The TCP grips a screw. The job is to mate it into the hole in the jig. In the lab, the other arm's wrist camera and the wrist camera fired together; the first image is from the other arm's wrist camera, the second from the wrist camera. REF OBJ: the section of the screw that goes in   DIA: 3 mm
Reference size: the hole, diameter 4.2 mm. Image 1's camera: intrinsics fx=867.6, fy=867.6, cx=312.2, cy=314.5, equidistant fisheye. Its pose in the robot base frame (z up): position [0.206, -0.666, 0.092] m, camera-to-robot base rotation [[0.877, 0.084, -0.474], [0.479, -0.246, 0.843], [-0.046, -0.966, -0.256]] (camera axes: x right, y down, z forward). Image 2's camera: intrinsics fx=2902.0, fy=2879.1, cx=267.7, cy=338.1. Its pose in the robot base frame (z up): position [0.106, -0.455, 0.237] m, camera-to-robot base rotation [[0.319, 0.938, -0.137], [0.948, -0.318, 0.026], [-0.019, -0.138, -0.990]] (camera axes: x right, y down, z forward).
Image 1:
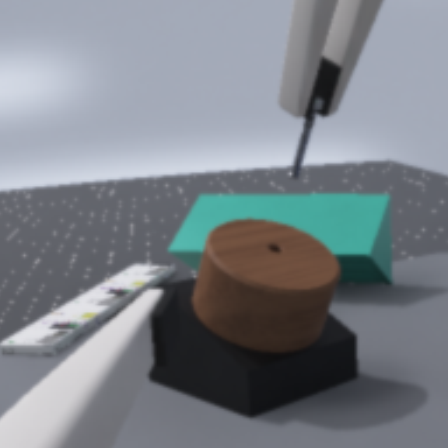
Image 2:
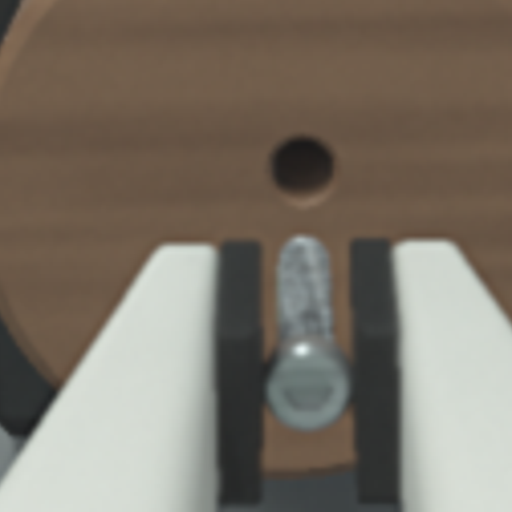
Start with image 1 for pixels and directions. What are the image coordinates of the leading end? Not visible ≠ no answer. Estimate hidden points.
[293, 177]

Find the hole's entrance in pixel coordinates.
[275, 248]

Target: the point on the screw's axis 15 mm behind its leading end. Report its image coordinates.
[306, 130]

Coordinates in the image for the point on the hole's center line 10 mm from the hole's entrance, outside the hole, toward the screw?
[283, 219]

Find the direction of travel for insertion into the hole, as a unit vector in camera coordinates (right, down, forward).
[-0.26, 0.81, 0.53]

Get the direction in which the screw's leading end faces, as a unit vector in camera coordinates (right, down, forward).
[-0.25, 0.81, 0.53]

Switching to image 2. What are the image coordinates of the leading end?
[303, 260]

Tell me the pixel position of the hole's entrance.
[302, 170]

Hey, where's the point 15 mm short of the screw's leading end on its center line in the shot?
[306, 333]

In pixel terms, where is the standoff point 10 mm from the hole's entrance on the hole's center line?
[303, 208]

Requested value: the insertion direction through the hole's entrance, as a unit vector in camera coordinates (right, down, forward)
[0.01, -0.30, 0.95]

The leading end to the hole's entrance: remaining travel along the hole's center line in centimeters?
2.4 cm

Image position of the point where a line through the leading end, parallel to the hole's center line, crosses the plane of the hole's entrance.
[301, 162]

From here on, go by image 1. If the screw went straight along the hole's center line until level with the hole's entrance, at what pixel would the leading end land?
[274, 247]
